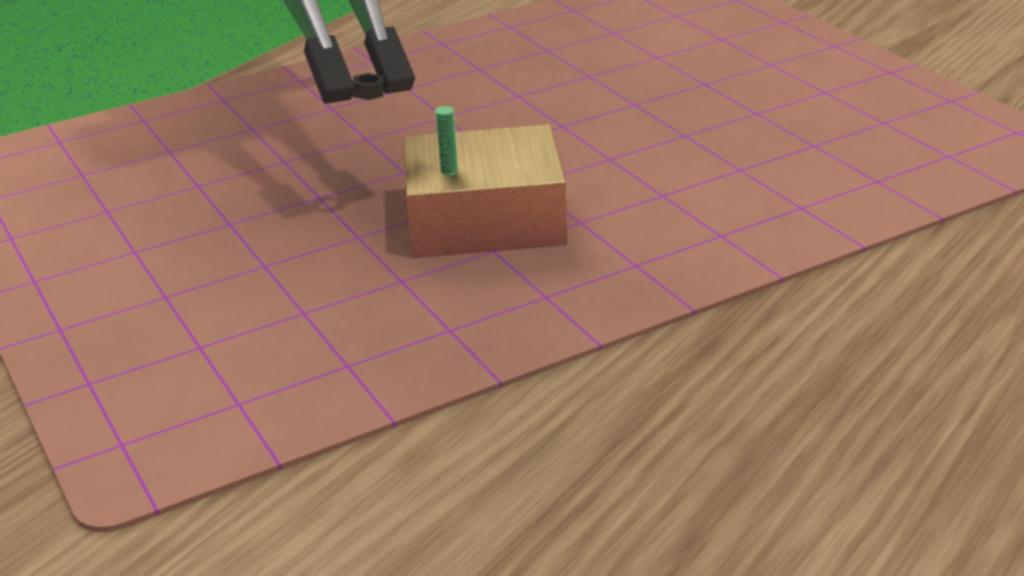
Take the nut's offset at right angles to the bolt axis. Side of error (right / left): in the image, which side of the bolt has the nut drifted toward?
Left
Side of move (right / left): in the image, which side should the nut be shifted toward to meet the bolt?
Right
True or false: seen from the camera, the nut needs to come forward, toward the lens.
True
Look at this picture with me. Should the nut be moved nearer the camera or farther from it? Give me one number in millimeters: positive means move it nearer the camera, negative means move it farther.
+15.6 mm
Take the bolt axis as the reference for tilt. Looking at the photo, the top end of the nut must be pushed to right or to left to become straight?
left
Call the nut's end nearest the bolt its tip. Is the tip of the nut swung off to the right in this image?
No.
